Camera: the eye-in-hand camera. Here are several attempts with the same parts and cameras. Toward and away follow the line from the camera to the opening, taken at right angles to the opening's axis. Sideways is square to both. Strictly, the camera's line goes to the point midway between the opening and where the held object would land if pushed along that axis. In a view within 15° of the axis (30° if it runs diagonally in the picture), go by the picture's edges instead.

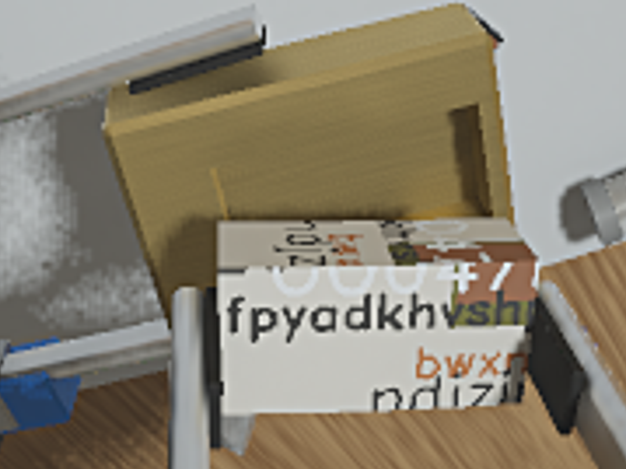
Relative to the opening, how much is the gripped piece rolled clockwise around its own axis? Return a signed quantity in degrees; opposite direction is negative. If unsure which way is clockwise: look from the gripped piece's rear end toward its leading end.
14

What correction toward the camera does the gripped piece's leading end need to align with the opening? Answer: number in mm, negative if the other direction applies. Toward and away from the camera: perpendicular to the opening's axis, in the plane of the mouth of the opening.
2.0
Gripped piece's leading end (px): [362, 289]
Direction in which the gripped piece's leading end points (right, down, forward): [0.02, -0.26, 0.97]

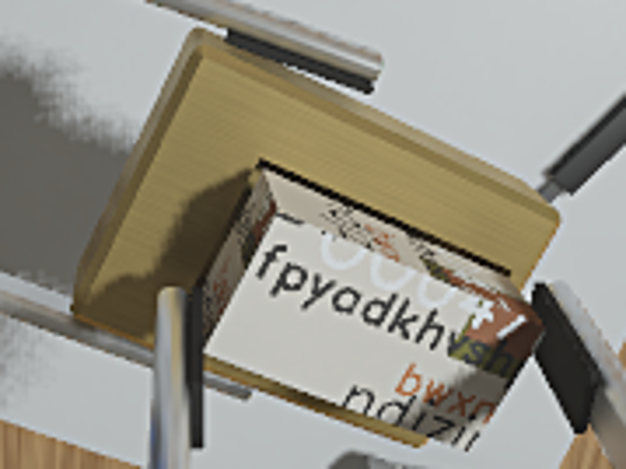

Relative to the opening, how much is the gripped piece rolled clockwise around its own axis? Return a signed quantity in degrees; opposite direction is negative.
0

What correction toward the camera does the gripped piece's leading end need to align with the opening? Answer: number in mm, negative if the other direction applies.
-1.4
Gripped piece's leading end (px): [357, 288]
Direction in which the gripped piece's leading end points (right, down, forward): [-0.05, -0.27, 0.96]

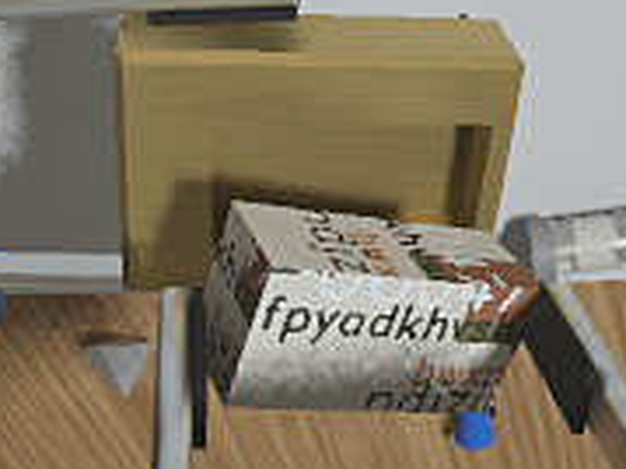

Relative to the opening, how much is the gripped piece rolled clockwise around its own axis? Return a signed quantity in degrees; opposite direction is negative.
16

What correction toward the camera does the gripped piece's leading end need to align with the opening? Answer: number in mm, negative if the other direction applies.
3.0
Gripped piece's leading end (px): [345, 281]
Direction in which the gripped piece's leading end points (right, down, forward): [-0.25, -0.41, 0.88]

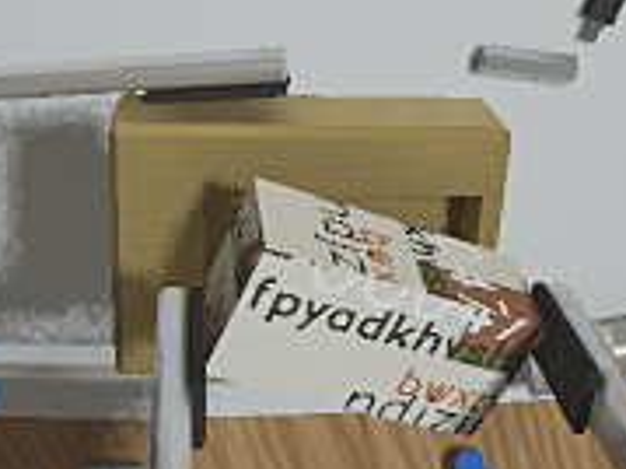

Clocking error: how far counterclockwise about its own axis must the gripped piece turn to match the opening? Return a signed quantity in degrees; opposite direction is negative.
20

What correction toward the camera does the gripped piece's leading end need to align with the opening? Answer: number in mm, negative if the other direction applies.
-6.5
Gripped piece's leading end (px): [358, 277]
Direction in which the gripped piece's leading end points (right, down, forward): [-0.04, -0.47, 0.88]

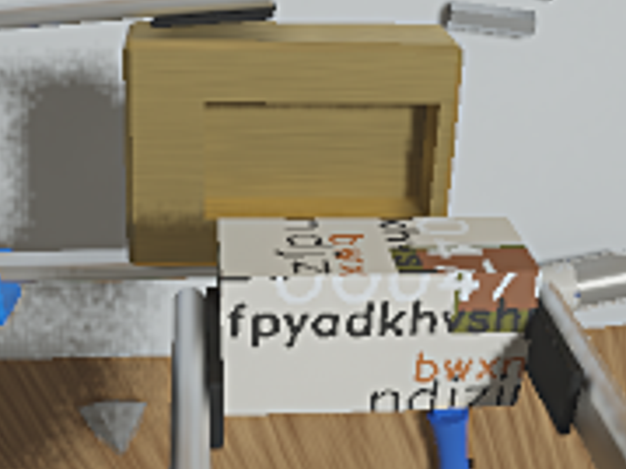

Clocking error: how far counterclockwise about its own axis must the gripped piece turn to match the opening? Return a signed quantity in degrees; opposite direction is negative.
0

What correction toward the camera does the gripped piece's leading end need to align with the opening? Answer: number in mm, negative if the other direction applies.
0.0
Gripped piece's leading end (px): [360, 284]
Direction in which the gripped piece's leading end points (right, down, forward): [-0.01, -0.35, 0.94]

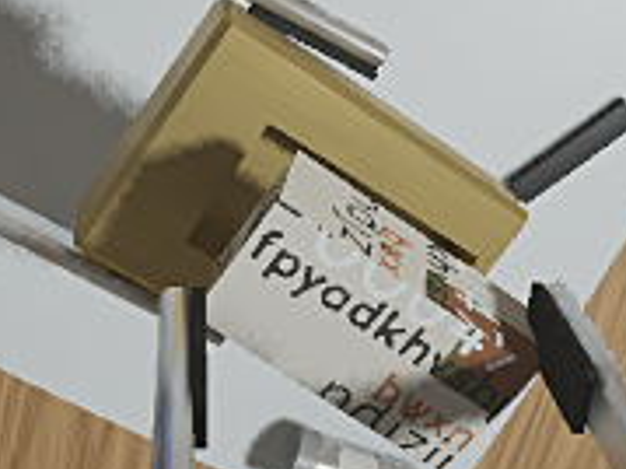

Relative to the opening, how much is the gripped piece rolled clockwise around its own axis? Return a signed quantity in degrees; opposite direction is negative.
-2

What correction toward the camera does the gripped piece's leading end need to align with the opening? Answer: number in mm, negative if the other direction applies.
-2.4
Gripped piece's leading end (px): [375, 284]
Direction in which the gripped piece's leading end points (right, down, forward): [0.23, -0.34, 0.91]

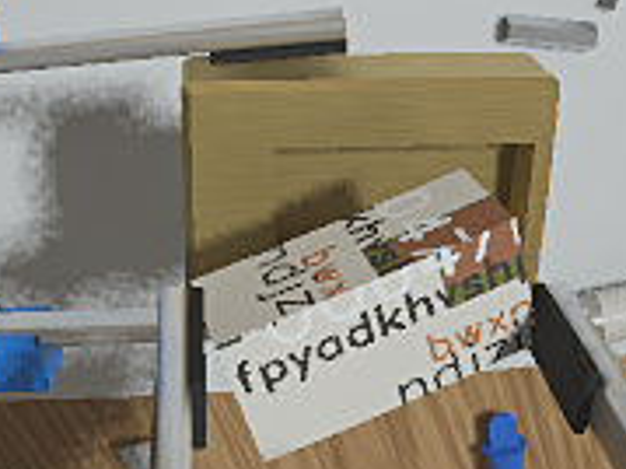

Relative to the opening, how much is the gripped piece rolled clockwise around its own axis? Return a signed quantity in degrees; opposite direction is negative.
-18
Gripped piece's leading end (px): [348, 284]
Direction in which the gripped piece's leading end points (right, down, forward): [-0.18, -0.36, 0.92]

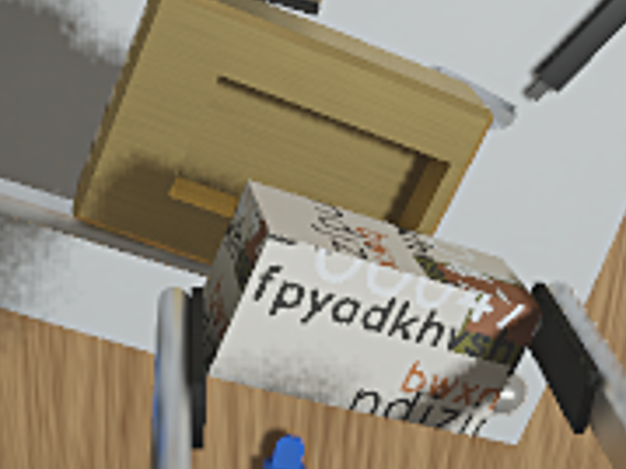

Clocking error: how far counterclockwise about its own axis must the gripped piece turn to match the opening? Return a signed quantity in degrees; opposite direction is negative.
-1

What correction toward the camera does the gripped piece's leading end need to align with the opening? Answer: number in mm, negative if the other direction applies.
3.8
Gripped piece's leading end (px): [352, 285]
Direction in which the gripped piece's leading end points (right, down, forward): [-0.12, -0.34, 0.93]
